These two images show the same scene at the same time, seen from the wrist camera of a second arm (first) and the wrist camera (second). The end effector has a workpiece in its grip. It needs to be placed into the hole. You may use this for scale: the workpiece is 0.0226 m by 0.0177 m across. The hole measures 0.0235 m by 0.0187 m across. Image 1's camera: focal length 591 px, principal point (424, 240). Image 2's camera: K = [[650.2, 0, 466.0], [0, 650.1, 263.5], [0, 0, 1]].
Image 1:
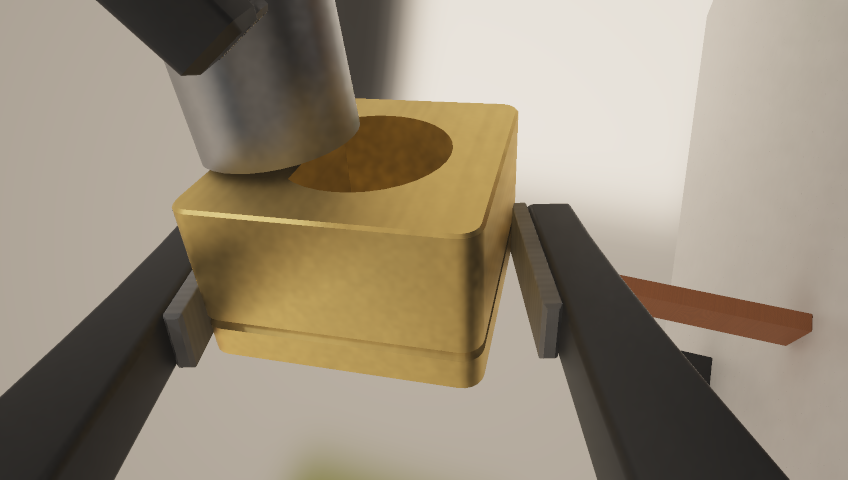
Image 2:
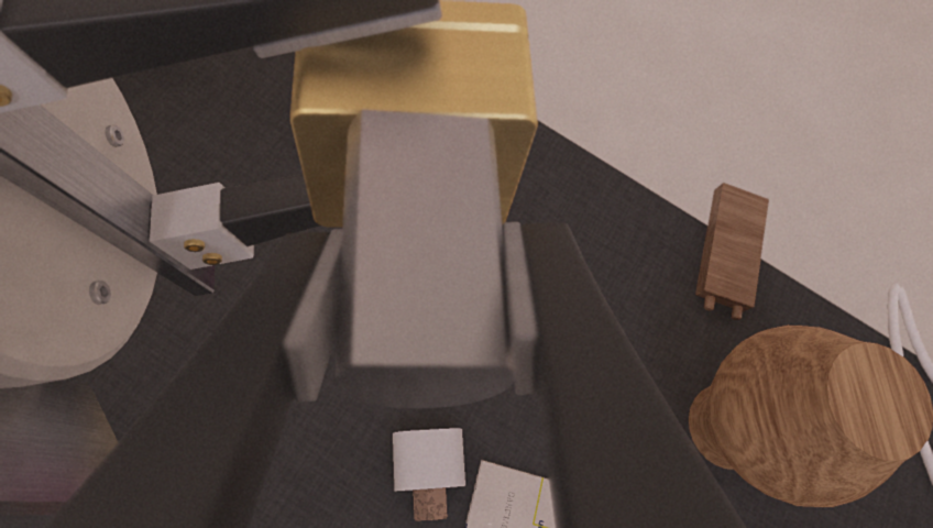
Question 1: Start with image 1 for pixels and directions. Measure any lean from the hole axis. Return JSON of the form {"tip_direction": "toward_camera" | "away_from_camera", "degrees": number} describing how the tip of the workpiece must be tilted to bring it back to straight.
{"tip_direction": "away_from_camera", "degrees": 1.9}
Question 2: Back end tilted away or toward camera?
away
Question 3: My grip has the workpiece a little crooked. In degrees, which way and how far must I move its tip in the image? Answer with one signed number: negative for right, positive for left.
4.5°
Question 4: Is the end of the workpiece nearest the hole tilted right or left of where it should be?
right
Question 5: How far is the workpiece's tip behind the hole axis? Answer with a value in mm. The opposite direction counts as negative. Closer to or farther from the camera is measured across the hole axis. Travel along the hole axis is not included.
6
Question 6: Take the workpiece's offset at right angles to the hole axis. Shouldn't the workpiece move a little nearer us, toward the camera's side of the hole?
Yes
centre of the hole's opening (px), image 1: (365, 149)
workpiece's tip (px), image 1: (279, 136)
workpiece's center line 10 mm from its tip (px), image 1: (259, 65)
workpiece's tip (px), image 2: (421, 141)
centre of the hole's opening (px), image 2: (413, 180)
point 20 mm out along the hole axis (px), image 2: (414, 287)
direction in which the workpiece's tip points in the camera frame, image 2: [-0.05, -0.88, 0.48]
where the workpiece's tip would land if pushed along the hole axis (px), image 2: (421, 137)
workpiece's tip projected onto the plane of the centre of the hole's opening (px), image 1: (281, 141)
